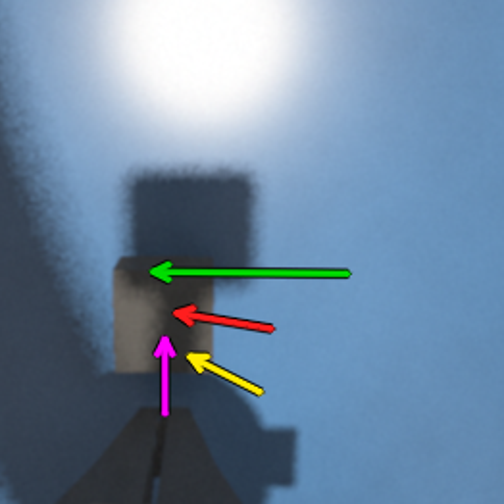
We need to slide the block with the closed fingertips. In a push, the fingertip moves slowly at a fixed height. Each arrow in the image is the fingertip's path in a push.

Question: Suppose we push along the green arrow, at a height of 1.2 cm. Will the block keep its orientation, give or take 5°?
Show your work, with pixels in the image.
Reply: The push goes from (347, 273) to (153, 271).
In the image, it goes mostly left.
The center of mass is at (165, 312). Projected to the push's height, it's at (164, 317).
The push's line passes above the center of mass.
Pushing left, above the center of mass, turns it counterclockwise.
Answer: No.
